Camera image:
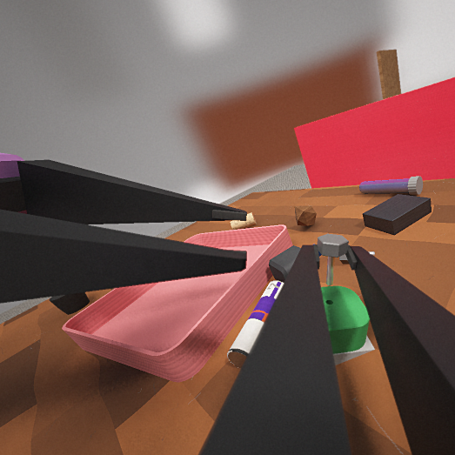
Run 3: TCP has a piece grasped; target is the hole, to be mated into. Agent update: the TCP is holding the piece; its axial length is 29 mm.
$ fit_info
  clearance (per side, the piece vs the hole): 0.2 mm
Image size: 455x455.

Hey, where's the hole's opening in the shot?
(329, 302)
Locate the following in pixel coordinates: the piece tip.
(329, 284)
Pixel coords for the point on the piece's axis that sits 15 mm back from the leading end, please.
(331, 262)
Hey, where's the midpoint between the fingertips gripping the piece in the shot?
(331, 248)
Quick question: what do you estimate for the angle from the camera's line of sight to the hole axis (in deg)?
53
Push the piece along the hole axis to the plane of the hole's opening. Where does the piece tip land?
(327, 300)
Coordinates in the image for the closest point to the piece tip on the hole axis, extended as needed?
(331, 286)
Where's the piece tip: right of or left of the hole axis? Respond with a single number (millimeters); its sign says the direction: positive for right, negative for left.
-1.1
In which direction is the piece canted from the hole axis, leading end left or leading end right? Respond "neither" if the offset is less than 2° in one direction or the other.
neither
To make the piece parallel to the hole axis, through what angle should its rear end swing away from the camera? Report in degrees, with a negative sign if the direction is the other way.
-1
